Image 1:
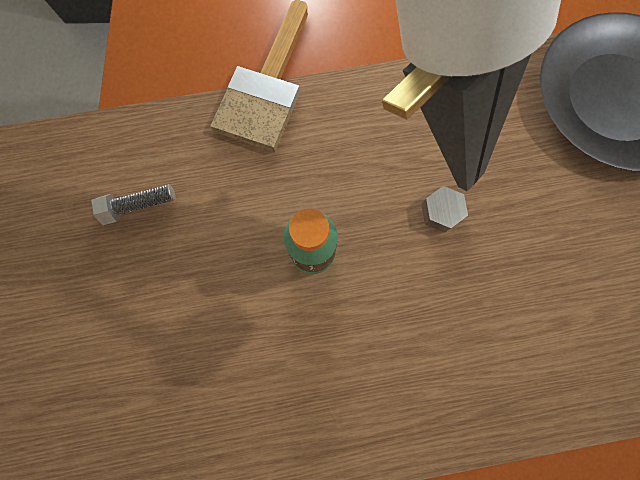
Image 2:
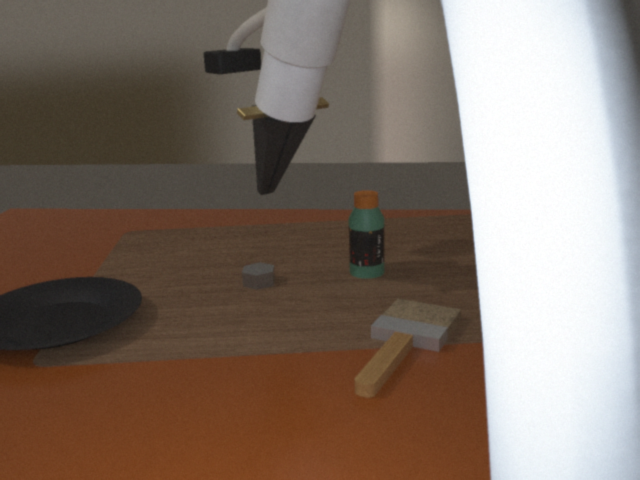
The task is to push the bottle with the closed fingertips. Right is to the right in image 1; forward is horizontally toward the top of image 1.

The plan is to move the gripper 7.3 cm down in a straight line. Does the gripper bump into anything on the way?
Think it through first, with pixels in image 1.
Path of the gripper's tip: (471, 181) to (439, 211)
Height above the table: 10.7 cm to 3.4 cm
Nothing is in the way.
Answer: No.
